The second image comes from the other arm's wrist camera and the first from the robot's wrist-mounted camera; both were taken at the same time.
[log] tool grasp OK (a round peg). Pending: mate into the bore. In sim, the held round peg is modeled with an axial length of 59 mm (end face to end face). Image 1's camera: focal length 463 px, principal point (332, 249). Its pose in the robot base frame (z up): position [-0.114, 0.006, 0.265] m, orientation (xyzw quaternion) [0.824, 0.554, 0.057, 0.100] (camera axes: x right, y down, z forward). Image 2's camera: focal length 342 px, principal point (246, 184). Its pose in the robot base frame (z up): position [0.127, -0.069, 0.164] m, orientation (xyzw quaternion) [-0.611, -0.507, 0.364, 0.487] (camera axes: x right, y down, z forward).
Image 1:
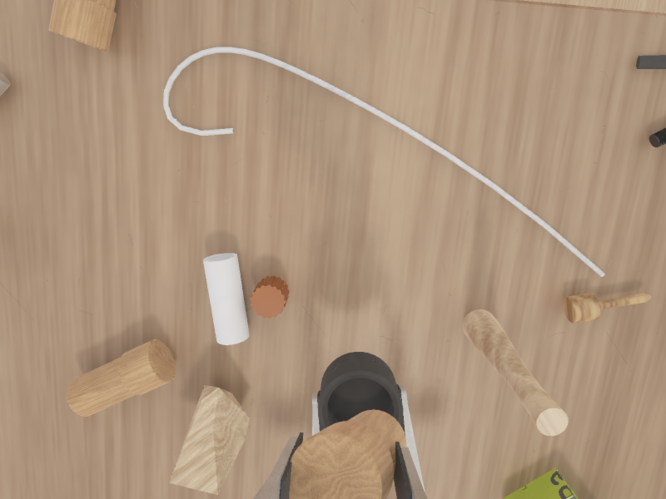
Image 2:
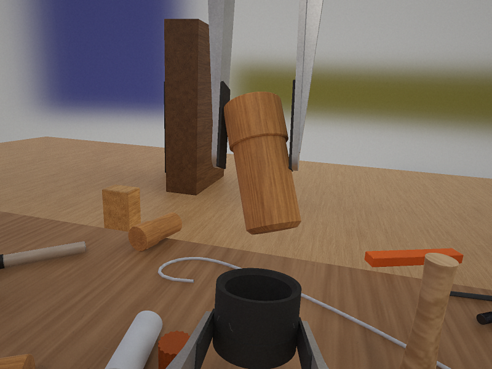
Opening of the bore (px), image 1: (360, 412)
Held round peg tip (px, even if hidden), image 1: (376, 441)
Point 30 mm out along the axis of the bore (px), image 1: (363, 446)
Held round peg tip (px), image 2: (274, 230)
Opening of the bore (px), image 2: (258, 283)
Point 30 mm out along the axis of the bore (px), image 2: (263, 217)
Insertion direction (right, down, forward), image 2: [-0.07, 0.99, 0.12]
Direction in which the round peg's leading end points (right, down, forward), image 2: [0.16, 0.97, -0.19]
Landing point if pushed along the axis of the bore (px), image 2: (270, 285)
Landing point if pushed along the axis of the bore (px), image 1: (372, 413)
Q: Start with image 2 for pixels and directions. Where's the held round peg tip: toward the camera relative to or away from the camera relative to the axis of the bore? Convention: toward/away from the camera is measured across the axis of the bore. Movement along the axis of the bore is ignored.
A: Toward
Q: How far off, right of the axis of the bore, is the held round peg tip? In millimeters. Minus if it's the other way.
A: 5.1
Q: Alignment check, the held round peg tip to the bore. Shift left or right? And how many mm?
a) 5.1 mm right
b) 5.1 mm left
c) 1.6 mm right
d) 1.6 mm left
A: b
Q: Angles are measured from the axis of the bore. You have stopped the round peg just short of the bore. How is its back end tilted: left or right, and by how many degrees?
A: Left, 15°
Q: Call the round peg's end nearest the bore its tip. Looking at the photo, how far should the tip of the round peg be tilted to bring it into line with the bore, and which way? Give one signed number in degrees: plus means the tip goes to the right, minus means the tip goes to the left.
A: -15°
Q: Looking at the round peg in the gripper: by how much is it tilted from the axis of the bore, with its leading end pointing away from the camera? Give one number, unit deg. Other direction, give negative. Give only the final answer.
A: -17
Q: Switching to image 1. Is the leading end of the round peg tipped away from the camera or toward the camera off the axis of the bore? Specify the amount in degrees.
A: Away, 18°
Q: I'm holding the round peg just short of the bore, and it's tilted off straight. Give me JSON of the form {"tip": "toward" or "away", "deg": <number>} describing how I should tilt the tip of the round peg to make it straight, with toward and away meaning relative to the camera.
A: {"tip": "toward", "deg": 18}
